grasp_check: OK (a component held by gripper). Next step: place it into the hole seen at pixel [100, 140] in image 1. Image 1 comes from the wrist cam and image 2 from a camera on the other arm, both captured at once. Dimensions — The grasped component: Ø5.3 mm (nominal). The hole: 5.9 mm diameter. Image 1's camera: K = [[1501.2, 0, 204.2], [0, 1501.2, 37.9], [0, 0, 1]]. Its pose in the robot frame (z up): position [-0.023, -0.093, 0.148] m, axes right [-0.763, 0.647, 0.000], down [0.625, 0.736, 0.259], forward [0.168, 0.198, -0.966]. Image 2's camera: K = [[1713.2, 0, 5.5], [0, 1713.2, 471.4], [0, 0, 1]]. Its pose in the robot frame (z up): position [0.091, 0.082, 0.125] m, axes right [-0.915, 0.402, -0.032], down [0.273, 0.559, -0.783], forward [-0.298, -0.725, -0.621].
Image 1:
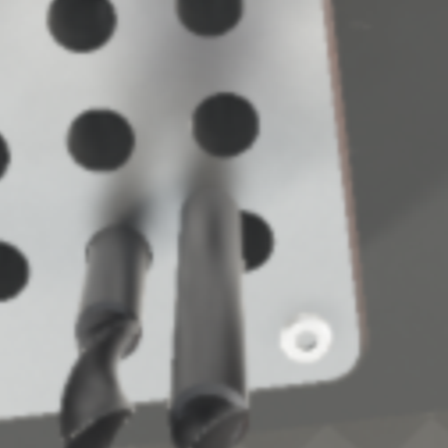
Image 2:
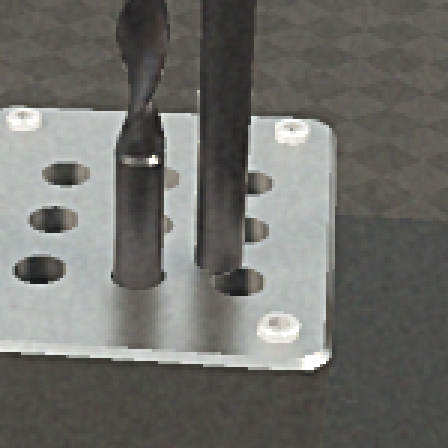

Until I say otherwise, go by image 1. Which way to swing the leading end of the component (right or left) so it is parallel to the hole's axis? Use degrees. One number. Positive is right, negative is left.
0
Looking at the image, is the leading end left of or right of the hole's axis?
right
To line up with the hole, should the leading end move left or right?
left
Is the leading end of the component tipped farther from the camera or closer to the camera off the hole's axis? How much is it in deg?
2° closer
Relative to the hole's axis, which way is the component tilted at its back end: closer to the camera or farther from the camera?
farther
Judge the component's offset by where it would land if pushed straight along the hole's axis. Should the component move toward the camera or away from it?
toward
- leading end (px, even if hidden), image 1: x=210, y=214
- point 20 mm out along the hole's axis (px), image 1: x=81, y=230
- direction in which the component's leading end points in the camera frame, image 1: [0.01, -0.29, 0.96]
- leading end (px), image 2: x=218, y=263
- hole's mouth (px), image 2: x=147, y=224
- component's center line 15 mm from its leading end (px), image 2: x=223, y=140
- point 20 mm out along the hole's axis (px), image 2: x=151, y=59
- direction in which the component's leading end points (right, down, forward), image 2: [0.05, 0.77, 0.64]
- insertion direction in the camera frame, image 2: [0.03, 0.78, 0.62]
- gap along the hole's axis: 0.2 mm
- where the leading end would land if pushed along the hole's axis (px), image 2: x=218, y=265
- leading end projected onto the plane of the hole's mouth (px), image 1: x=210, y=213
